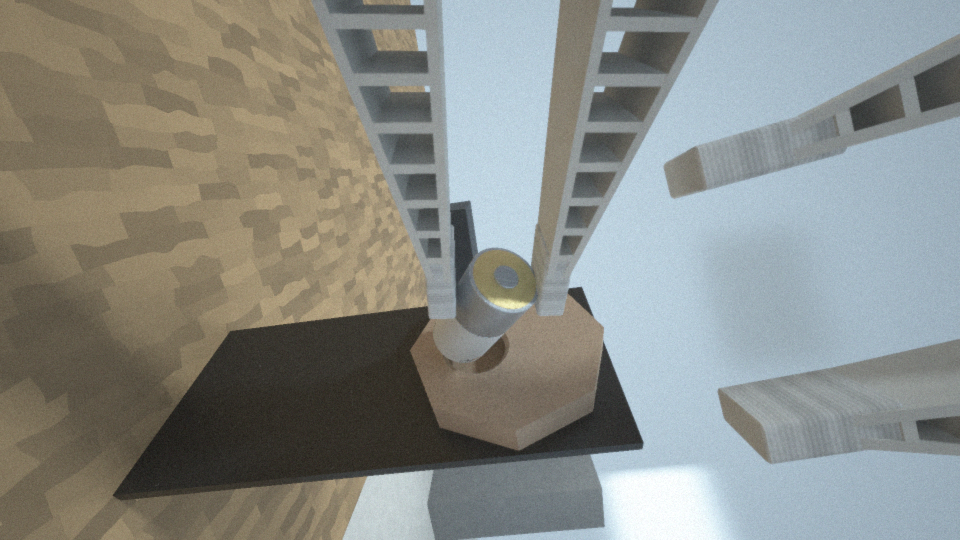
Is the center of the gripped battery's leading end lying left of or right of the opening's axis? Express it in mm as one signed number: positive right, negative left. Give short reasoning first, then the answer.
Leading end at x=460, y=334, opening at x=475, y=346
Gap along the axis ≈ 7.2 mm
Pushed straight in, it lands at x=463, y=345
Its miss has a component of 11.5 px left
Scale that way ≈ 2.2 px/mm
Offset = 11.5 / 2.2 = 5.2 mm
Answer: -5.2
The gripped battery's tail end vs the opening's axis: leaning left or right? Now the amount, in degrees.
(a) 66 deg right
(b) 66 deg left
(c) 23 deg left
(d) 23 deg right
d
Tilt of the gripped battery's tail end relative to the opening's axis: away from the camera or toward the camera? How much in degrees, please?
Toward, 26 deg
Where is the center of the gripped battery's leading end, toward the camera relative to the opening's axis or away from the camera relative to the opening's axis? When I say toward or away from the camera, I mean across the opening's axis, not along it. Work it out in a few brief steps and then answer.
Leading end at x=460, y=334, opening at x=475, y=346
Gap along the axis ≈ 7.2 mm
Pushed straight in, it lands at x=463, y=345
Its miss has a component of 3.8 px away from the camera
Scale that way ≈ 1.63 px/mm
Offset = 3.8 / 1.63 = 2.3 mm
Answer: Away
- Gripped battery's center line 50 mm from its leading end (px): x=505, y=278
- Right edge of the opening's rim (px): x=503, y=339
